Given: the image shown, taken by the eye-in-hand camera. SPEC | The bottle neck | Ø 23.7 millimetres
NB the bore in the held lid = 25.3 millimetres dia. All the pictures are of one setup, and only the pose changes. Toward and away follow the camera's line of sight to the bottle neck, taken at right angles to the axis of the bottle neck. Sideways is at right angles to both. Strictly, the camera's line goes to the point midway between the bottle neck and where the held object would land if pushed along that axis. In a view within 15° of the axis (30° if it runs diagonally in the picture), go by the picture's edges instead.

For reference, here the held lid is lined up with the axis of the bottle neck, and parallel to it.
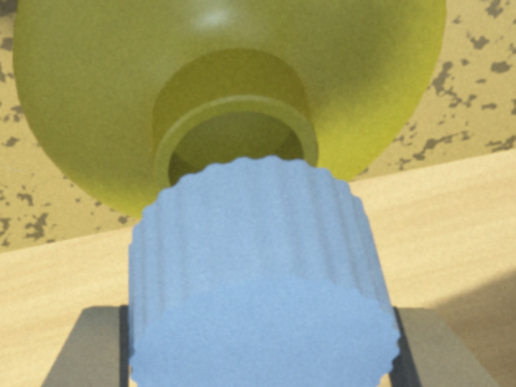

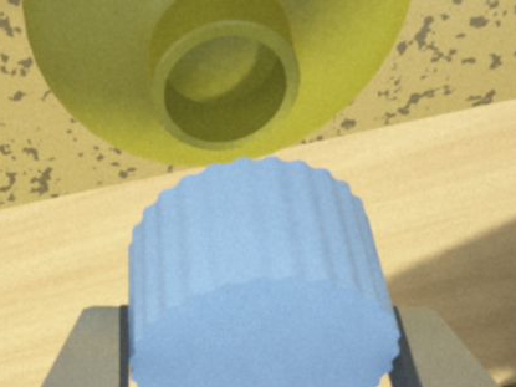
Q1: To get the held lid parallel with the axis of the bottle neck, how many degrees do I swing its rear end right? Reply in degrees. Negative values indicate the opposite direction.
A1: -0.2
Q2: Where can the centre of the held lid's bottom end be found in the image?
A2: (246, 251)
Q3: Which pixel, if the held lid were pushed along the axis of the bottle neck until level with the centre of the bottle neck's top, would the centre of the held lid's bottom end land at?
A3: (225, 89)
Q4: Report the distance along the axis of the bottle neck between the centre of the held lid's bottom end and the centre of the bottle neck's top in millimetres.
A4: 35.1 mm

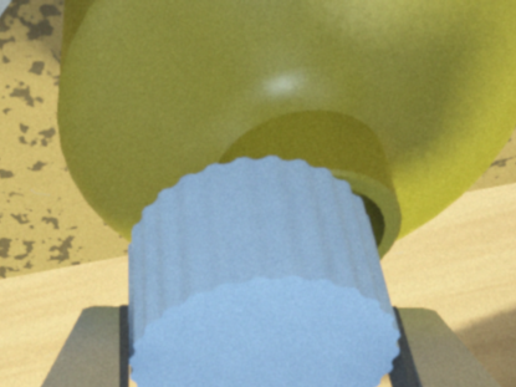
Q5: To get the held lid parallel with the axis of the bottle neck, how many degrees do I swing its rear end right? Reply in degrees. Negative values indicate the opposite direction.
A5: -0.5
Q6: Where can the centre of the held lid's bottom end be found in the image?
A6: (246, 251)
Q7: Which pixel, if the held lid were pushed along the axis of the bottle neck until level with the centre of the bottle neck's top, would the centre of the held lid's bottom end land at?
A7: (245, 246)
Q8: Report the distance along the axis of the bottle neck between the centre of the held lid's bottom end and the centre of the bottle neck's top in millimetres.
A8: 1.0 mm

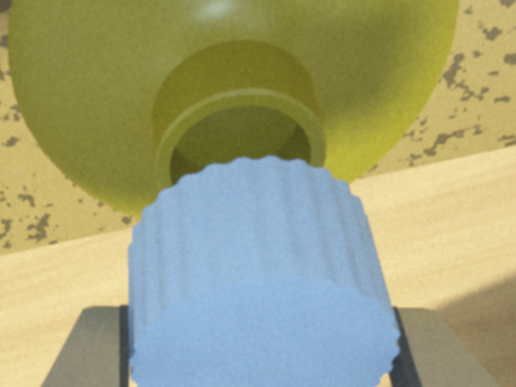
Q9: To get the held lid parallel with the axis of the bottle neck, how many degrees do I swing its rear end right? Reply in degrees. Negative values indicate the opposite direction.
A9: -0.2
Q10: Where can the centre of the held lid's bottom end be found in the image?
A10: (245, 251)
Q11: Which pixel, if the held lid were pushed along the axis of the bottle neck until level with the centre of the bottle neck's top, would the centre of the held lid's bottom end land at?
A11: (236, 183)
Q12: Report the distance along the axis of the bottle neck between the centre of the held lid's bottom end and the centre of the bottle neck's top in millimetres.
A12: 13.3 mm

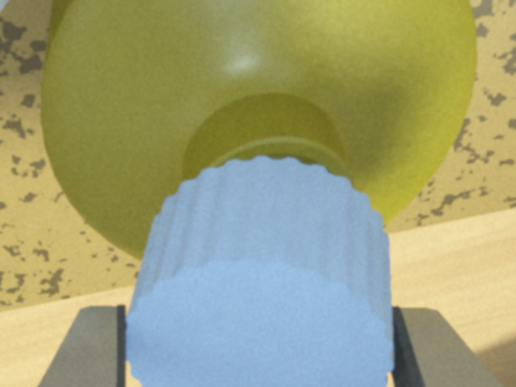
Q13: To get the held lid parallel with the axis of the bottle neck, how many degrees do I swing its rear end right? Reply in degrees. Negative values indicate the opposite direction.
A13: 11.2
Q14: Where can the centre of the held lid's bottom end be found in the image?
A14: (264, 258)
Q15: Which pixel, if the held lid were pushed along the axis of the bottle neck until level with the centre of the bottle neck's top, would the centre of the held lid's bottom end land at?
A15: (255, 212)
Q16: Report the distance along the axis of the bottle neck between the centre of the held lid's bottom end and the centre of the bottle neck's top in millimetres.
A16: 9.8 mm

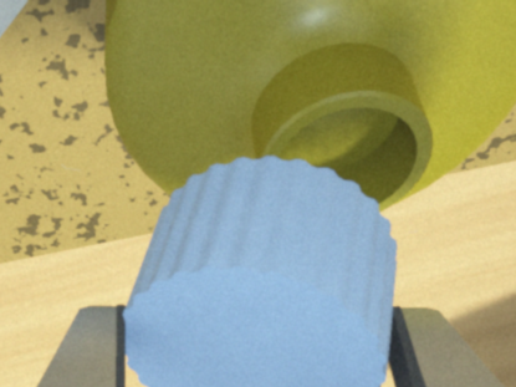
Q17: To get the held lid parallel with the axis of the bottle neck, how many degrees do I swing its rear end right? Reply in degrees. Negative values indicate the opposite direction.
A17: 14.5
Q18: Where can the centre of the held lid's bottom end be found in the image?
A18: (271, 255)
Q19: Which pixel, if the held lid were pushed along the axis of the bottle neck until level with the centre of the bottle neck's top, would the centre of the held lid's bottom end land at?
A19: (259, 179)
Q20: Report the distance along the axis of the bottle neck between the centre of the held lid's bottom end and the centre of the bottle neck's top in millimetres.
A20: 14.7 mm

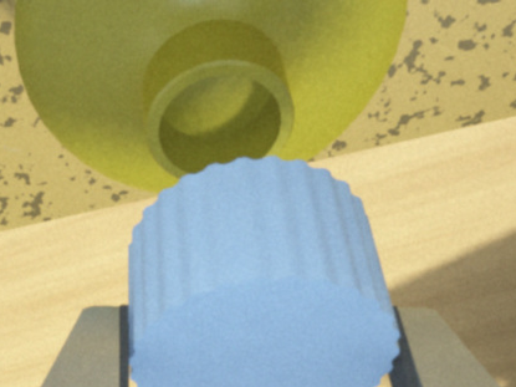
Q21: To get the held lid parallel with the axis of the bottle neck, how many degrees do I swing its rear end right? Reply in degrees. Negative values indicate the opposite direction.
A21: 1.1
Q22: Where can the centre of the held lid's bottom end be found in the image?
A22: (246, 251)
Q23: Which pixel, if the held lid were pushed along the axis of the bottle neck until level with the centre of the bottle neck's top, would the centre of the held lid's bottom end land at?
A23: (223, 109)
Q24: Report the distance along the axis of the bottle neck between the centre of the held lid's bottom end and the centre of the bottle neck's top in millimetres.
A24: 30.2 mm
